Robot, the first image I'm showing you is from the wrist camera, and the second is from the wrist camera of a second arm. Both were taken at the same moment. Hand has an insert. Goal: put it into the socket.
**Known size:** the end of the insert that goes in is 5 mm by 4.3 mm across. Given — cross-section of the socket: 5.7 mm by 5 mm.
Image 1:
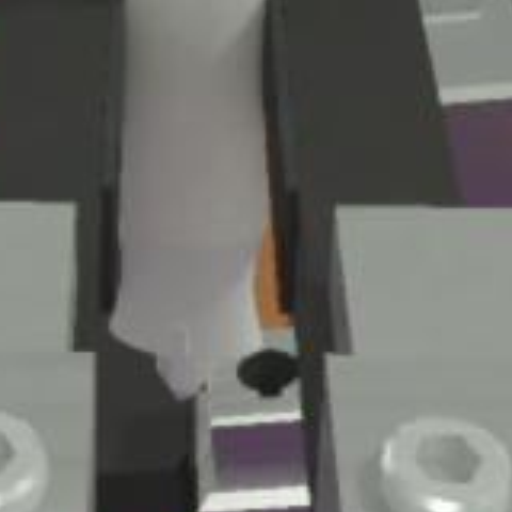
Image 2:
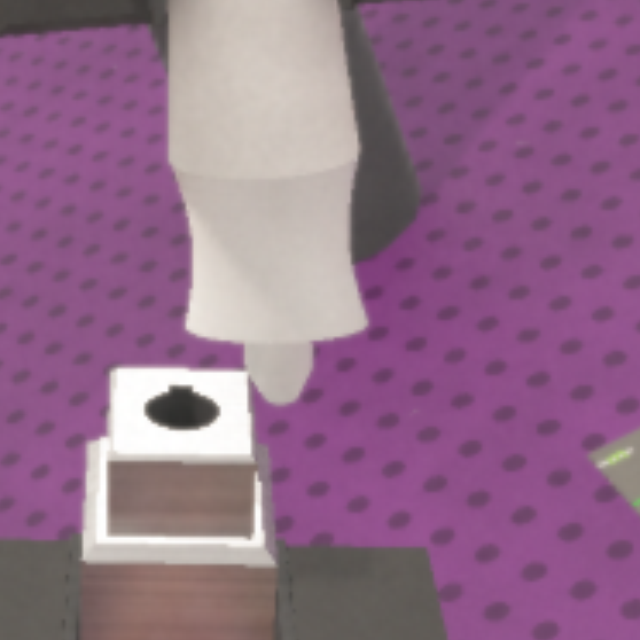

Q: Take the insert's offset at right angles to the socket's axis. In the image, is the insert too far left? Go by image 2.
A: No
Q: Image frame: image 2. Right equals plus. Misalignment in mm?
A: 6.3 mm
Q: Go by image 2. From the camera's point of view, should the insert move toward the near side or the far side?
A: Toward the near side.
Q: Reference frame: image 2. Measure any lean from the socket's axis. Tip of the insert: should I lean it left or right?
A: Left.
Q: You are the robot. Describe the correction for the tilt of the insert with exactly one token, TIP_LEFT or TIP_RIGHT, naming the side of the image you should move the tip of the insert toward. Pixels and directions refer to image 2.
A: TIP_LEFT
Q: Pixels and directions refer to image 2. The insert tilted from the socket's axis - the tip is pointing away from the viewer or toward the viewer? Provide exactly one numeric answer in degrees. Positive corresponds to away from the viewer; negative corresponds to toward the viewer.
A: -4
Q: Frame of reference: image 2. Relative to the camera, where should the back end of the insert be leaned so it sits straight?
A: Toward the camera
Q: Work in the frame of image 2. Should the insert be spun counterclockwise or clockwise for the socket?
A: Counterclockwise
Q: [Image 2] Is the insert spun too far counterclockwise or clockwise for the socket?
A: Clockwise
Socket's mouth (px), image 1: (268, 370)
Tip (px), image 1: (184, 386)
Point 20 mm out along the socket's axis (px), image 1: (246, 147)
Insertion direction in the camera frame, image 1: [0.10, 0.93, 0.37]
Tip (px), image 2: (281, 396)
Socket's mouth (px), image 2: (181, 410)
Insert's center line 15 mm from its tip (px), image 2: (265, 179)
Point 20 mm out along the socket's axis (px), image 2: (191, 122)
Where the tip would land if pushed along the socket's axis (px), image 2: (281, 400)
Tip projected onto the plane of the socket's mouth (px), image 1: (185, 389)
